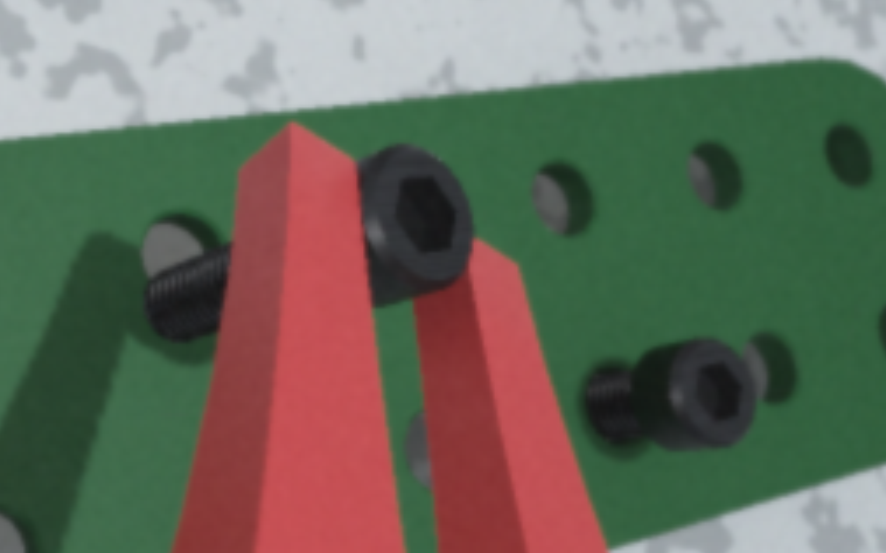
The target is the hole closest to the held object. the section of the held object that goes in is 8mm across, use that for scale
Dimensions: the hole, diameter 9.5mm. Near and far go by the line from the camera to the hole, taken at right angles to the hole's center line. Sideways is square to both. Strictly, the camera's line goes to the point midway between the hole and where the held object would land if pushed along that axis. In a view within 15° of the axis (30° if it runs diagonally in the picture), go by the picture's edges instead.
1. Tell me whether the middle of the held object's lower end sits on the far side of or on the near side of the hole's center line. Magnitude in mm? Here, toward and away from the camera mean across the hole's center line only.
near side, 6 mm
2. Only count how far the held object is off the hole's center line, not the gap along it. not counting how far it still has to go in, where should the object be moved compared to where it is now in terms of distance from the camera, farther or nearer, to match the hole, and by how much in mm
farther, 6 mm
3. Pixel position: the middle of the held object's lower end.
(173, 306)
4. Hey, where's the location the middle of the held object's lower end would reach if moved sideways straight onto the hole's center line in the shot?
(199, 247)
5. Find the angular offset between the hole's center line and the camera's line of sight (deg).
25 degrees
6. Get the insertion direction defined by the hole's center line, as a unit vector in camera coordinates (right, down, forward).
[-0.40, 0.23, 0.89]
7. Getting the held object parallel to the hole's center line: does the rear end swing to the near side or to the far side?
near side
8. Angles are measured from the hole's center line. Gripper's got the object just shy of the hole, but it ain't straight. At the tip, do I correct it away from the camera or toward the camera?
Away
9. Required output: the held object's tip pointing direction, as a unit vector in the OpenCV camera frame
[-0.58, 0.26, 0.77]
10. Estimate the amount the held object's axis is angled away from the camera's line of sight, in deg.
35 degrees
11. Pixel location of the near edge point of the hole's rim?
(149, 273)
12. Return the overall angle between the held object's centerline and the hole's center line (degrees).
12 degrees
